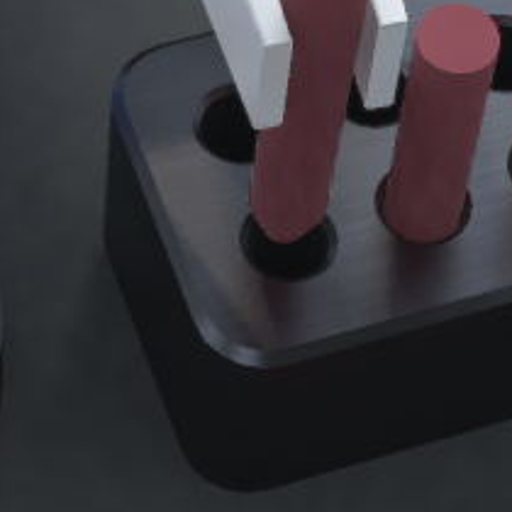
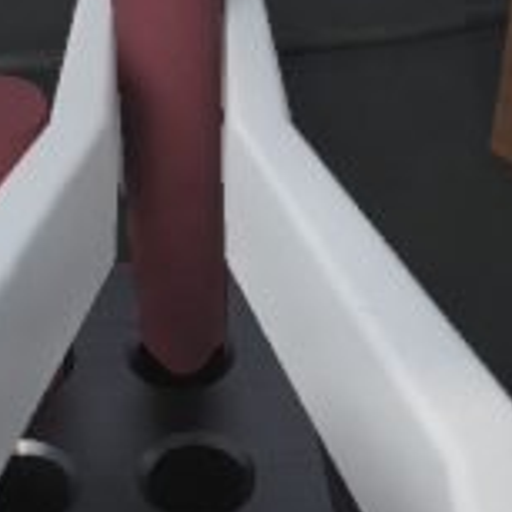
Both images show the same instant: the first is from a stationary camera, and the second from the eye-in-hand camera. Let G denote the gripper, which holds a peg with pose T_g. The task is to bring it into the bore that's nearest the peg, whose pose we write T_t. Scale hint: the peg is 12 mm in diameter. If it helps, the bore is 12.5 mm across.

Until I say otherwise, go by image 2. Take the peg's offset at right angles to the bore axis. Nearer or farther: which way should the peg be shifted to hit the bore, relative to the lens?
Farther
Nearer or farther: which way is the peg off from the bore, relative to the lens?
Nearer
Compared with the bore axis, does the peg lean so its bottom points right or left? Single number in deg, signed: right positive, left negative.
2
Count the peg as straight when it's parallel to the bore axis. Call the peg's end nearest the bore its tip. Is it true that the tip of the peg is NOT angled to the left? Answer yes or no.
yes
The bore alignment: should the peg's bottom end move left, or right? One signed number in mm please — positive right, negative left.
-0.5
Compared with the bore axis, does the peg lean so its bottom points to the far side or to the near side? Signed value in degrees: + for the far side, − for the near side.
2
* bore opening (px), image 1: [288, 240]
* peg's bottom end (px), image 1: [282, 226]
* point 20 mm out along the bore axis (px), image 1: [299, 170]
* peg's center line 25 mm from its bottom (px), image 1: [299, 132]
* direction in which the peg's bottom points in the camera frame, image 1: [-0.07, 0.58, 0.81]
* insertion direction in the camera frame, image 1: [-0.05, 0.54, 0.84]
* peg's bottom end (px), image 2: [184, 357]
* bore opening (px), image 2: [180, 351]
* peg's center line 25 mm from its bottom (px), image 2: [177, 233]
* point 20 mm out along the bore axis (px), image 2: [181, 249]
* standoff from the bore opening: 0.9 mm
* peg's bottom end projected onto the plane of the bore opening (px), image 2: [184, 361]
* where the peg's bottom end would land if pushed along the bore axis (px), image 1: [282, 229]
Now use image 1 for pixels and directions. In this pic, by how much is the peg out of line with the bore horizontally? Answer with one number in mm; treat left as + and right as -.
+1.2 mm
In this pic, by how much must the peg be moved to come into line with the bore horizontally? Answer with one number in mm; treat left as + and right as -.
-1.2 mm
